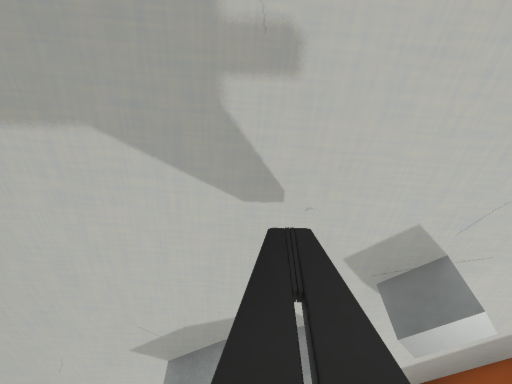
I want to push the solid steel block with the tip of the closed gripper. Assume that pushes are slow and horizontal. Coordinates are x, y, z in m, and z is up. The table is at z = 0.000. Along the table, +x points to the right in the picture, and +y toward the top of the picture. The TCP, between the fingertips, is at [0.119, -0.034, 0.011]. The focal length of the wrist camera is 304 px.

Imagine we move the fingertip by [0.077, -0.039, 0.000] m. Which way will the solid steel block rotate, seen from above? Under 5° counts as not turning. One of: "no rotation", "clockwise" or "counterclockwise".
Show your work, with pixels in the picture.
The push goes from [288, 232] to [451, 293].
In the picture, it goes mostly right.
The center of mass is at [431, 306]. Projected to the push's height, it's at [428, 301].
The push's line passes above the center of mass.
Pushing right, above the center of mass, turns it clockwise.
Answer: clockwise

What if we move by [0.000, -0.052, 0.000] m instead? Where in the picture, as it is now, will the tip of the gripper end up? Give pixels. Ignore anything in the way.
[281, 310]

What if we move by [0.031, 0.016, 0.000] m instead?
[380, 198]
